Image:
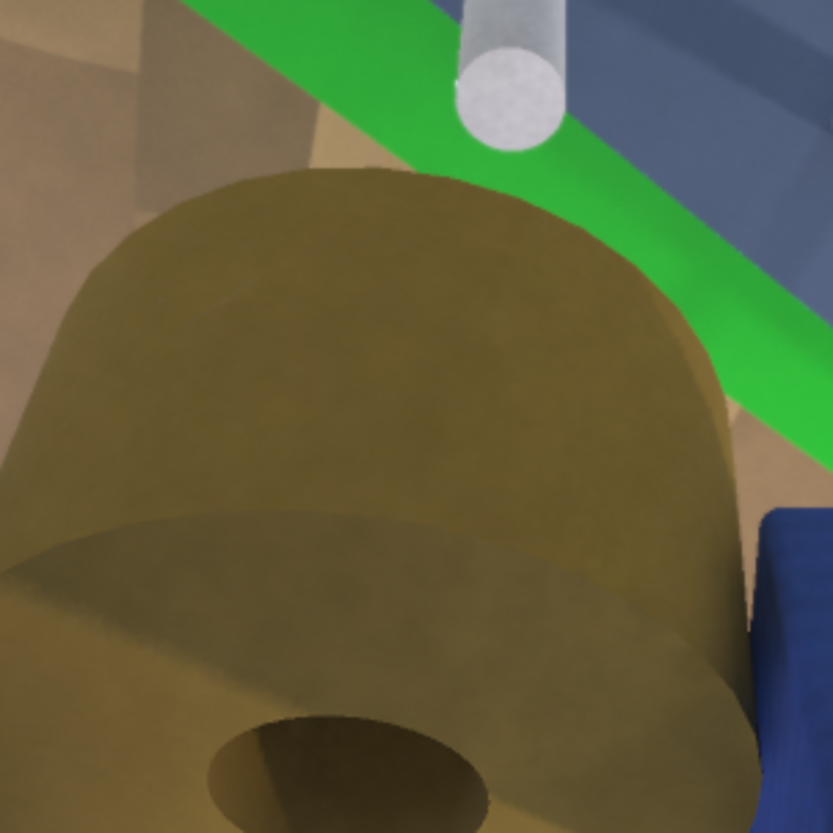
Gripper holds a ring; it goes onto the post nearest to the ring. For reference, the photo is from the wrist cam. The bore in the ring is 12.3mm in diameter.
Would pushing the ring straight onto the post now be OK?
Not yet. Move the ring 5.3 mm right. Then push it straight on.
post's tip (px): [510, 100]
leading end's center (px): [397, 463]
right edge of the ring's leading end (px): [723, 496]
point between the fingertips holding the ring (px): [373, 687]
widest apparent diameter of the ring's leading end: 684 px
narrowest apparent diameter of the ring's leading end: 493 px
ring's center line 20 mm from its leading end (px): [352, 775]
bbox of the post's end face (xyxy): [455, 47, 565, 150]
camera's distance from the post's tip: 10.2 cm
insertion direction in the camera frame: [-0.01, -0.77, 0.63]
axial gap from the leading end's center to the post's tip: 36.6 mm
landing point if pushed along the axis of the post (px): [435, 105]
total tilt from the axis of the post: 1°
